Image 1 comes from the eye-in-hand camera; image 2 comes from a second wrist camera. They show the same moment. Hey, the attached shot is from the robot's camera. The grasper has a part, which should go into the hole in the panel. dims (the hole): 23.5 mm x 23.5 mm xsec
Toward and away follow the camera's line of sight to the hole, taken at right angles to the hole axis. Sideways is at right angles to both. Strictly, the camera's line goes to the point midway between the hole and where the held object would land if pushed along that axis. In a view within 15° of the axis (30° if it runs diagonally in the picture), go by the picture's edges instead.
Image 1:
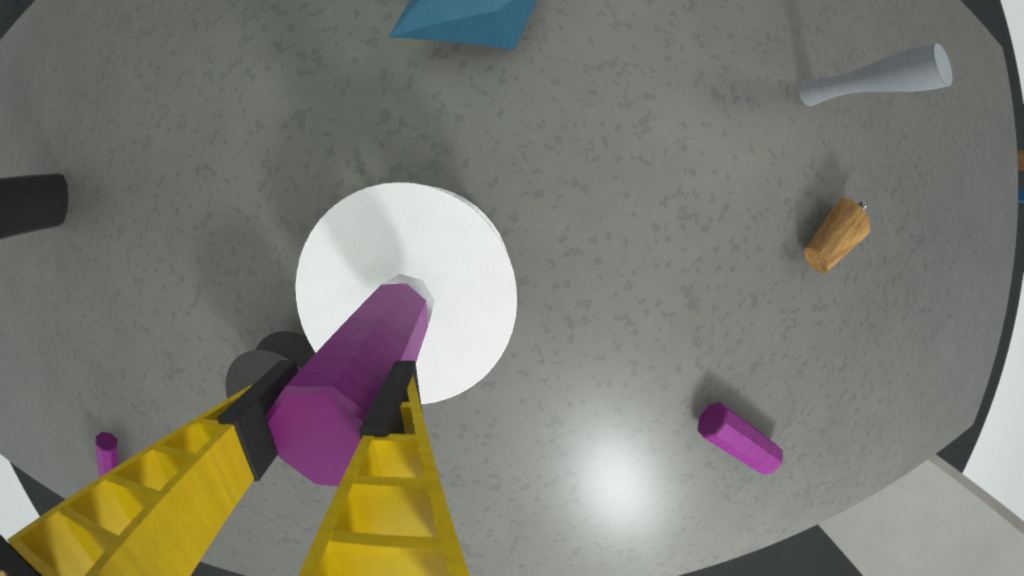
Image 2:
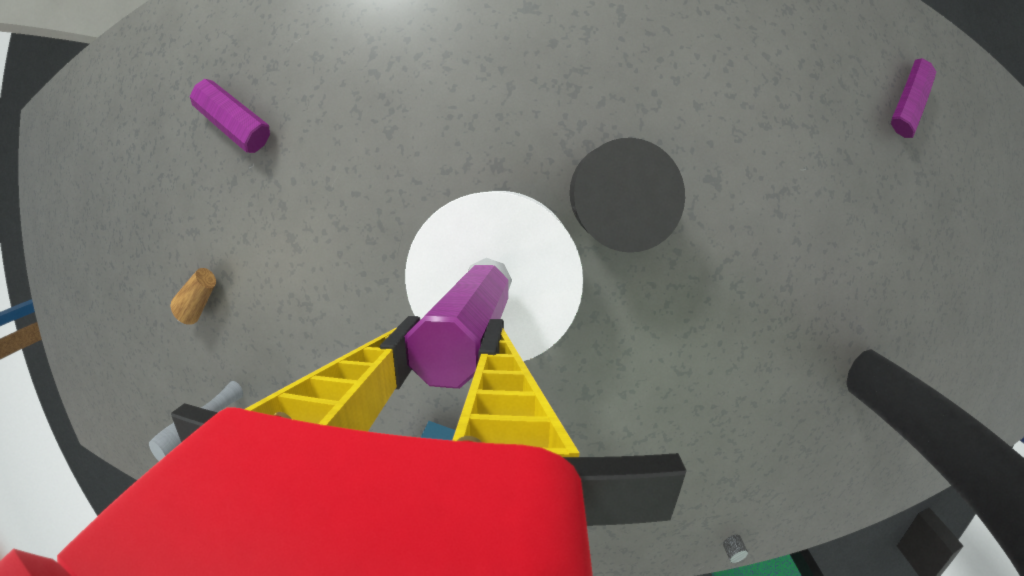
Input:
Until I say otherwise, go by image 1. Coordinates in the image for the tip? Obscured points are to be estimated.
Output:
(397, 313)

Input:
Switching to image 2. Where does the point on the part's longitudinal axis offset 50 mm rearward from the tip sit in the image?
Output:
(463, 320)

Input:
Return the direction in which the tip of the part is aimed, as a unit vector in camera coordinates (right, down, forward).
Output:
[0.09, -0.24, 0.97]

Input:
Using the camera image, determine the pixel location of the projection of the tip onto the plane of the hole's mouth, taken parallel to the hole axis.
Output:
(488, 281)

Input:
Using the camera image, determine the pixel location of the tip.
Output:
(485, 287)

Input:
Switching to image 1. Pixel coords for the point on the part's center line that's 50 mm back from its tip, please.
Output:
(362, 370)

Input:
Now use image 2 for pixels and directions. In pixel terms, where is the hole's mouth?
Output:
(488, 281)

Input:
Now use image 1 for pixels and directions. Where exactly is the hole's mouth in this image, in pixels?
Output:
(404, 304)

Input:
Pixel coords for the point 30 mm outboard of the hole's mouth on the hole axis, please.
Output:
(386, 327)

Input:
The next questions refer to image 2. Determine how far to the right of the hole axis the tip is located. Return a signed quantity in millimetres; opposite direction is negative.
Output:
0.0

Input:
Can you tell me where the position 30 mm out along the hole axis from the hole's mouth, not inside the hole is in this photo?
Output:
(480, 297)

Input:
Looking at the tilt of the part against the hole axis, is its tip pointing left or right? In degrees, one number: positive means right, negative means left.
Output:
2

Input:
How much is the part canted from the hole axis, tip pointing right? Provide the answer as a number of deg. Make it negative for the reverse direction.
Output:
2

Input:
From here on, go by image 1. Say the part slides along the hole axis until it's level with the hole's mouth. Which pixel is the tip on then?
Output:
(404, 304)

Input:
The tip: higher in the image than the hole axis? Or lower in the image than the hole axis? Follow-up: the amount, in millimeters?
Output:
0.0 mm

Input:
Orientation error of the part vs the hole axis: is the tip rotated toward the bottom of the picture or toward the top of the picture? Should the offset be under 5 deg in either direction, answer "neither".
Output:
neither
